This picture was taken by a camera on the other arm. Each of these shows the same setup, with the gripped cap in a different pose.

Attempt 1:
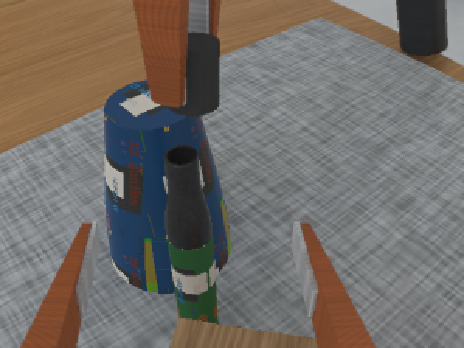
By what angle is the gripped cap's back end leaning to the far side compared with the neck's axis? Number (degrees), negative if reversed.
6

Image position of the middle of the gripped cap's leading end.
x=193, y=104

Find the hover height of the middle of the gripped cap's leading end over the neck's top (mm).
10.0 mm

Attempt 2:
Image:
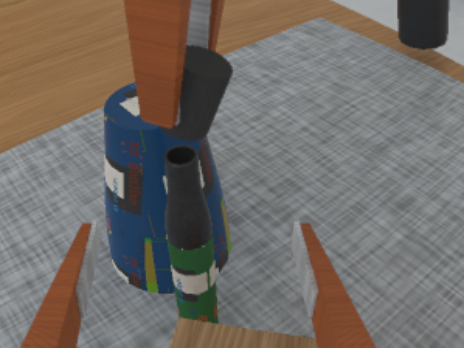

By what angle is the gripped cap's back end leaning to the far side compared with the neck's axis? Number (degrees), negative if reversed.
-3

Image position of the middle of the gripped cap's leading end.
x=181, y=122

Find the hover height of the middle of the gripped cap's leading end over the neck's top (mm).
14.3 mm

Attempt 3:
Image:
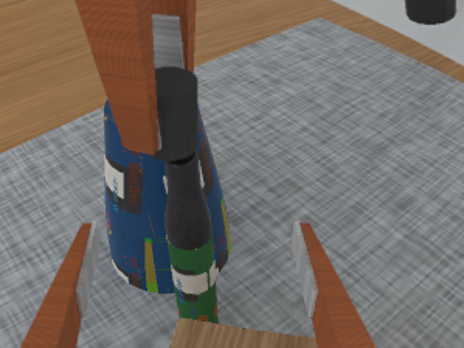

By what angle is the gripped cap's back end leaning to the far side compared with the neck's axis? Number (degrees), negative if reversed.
0

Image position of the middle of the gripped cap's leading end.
x=170, y=143

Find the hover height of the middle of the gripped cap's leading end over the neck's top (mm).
7.3 mm

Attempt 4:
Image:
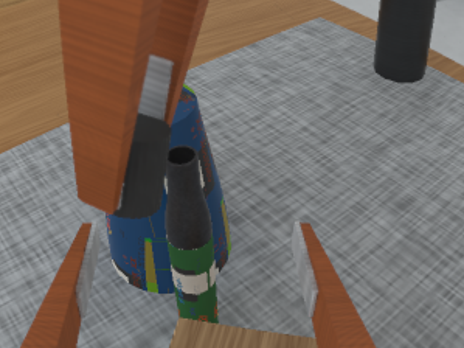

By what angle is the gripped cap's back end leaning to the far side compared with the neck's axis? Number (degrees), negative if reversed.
9

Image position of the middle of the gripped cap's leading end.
x=129, y=200

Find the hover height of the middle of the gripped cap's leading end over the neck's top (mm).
9.1 mm

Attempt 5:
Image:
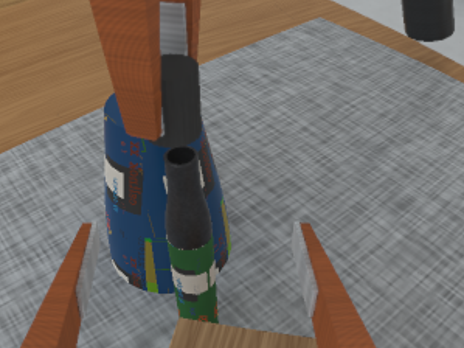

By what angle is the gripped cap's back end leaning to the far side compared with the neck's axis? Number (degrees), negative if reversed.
3

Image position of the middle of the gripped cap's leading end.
x=173, y=131

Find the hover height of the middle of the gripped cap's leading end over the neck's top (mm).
11.1 mm

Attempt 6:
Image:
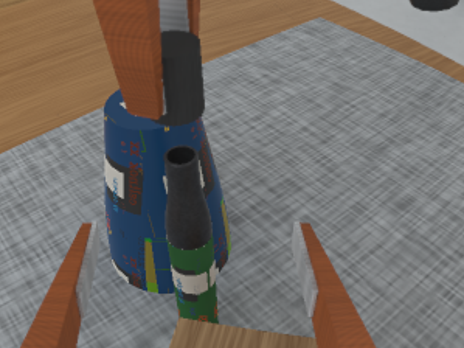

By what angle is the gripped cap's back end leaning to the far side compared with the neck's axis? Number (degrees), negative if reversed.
0

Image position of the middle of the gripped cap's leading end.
x=175, y=109

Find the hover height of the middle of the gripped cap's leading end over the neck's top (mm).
19.1 mm

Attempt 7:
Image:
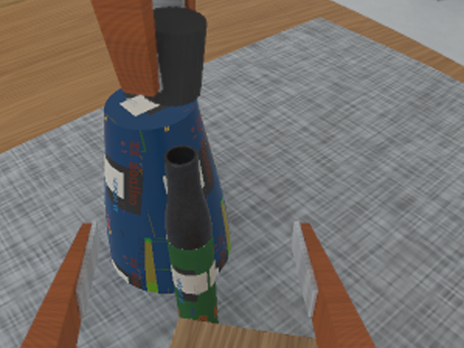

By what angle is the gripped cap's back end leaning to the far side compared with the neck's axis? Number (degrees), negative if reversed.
-2

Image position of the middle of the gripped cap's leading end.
x=170, y=89

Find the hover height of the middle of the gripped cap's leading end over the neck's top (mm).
28.8 mm
